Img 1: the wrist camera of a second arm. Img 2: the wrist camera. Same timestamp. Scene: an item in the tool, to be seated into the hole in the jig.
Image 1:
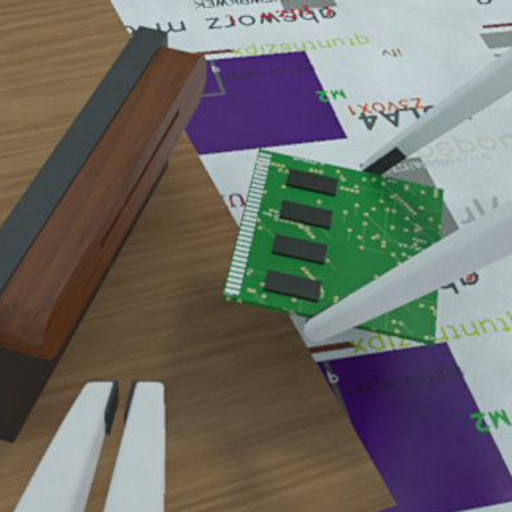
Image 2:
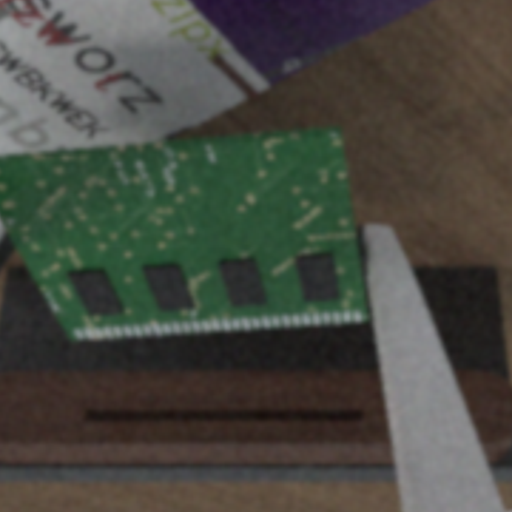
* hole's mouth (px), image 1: (142, 174)
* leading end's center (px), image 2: (217, 327)
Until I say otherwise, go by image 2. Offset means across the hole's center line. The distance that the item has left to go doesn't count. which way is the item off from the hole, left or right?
right
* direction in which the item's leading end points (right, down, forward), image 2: [0.13, 0.61, 0.78]
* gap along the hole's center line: 29.4 mm
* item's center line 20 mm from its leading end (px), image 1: (311, 234)
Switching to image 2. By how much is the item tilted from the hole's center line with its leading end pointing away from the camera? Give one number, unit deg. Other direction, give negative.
-6
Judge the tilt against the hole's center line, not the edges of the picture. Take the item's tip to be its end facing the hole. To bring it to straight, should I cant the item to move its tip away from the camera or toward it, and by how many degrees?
Tip away from the camera, 6°
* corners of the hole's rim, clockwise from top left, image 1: (178, 108), (178, 114), (100, 249), (100, 242)
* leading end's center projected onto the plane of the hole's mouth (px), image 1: (142, 193)
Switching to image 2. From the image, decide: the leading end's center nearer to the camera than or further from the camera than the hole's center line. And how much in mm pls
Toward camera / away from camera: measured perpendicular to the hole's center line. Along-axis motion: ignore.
further, 6.8 mm
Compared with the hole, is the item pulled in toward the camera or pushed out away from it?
Pushed out
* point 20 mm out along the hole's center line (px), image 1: (210, 191)
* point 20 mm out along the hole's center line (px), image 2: (217, 378)
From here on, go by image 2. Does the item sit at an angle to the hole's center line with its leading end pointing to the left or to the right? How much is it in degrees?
right, 7°
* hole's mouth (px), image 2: (223, 415)
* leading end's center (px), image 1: (241, 218)
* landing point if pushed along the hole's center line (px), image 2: (225, 385)
